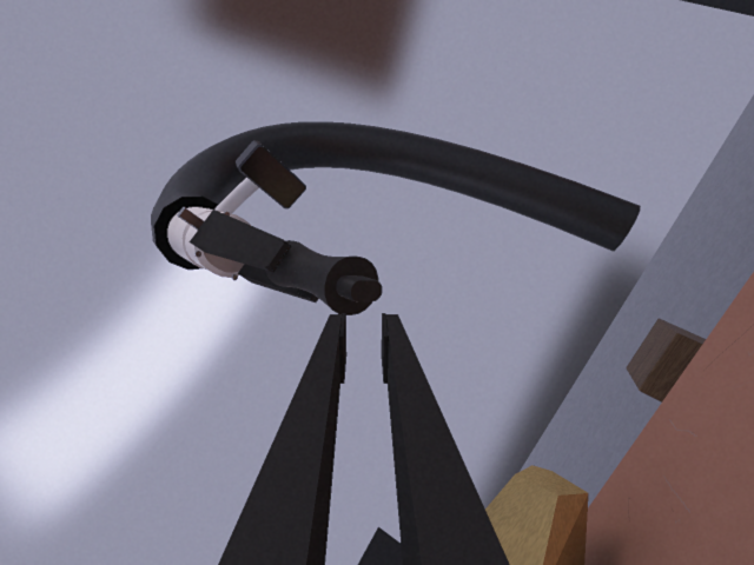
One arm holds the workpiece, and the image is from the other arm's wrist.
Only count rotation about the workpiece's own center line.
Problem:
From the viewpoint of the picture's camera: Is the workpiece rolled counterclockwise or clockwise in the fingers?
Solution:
counterclockwise
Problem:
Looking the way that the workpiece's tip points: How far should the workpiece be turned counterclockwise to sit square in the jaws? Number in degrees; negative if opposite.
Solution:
30
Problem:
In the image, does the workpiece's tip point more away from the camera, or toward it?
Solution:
toward
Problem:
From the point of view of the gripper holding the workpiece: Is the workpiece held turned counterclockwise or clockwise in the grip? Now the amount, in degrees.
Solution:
30 degrees clockwise
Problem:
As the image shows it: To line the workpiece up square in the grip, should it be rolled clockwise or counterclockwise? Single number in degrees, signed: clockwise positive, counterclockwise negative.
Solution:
30
